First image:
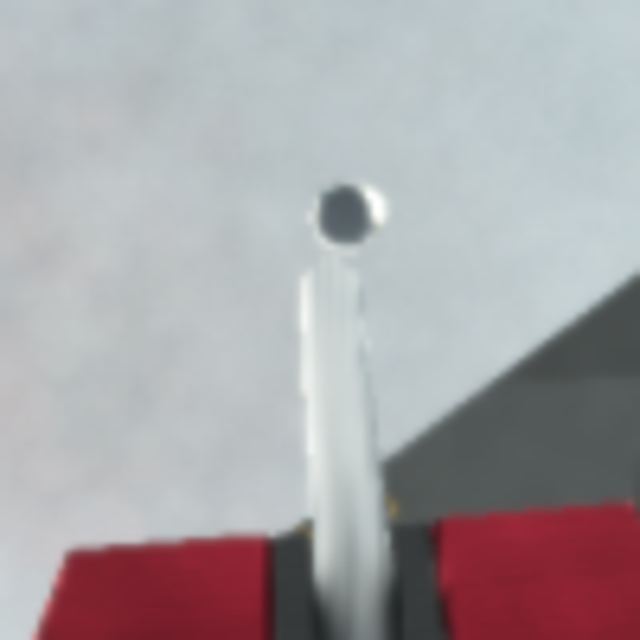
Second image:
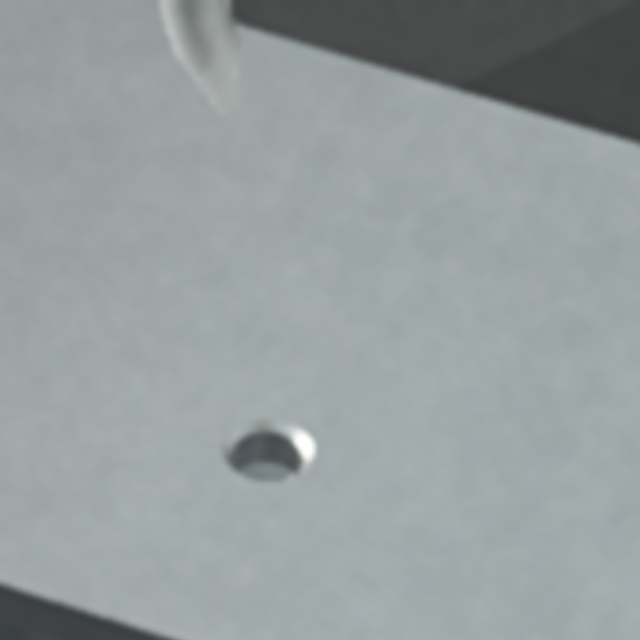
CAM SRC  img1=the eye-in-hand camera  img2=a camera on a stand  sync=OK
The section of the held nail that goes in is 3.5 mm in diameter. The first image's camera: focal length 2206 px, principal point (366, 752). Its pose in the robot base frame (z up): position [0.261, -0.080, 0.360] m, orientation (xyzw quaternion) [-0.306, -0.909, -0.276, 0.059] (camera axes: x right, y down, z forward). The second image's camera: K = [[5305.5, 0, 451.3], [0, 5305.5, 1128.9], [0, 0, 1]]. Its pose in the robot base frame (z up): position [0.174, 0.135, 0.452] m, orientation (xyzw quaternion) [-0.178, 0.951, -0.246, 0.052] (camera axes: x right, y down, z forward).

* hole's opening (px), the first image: (347, 217)
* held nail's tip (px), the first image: (327, 259)
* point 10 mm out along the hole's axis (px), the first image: (372, 233)
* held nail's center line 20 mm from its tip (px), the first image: (338, 389)
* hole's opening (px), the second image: (267, 451)
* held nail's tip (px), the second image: (228, 117)
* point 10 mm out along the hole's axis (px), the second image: (273, 315)
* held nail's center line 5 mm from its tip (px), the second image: (207, 44)
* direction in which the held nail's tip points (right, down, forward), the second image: [0.19, 0.61, 0.77]
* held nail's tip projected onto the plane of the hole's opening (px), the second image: (219, 403)
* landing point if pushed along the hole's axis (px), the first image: (281, 222)
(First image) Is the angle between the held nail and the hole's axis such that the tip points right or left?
right
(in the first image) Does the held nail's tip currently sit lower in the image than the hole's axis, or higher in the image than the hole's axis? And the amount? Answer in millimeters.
0 mm
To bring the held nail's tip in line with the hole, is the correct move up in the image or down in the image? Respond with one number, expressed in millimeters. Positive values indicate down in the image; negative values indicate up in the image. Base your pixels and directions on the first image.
0
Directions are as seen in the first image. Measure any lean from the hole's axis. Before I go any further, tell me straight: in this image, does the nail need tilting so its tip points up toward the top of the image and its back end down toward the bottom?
No
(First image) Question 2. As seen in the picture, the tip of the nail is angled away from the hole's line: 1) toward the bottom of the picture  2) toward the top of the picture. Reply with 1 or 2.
2
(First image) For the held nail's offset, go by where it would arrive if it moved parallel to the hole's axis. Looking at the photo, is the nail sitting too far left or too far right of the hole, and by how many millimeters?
Too far left, 5 mm
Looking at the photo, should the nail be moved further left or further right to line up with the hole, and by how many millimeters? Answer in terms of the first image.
Further right, 5 mm
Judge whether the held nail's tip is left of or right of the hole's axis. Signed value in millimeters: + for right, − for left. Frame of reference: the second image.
-3
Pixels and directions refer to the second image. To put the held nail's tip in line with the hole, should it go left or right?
right
